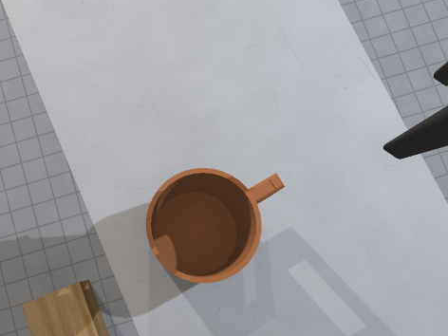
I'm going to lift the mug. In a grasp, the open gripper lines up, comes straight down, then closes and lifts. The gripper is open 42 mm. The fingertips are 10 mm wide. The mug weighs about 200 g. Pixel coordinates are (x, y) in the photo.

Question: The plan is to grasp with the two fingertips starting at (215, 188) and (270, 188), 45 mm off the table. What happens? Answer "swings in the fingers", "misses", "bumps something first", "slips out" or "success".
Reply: bumps something first
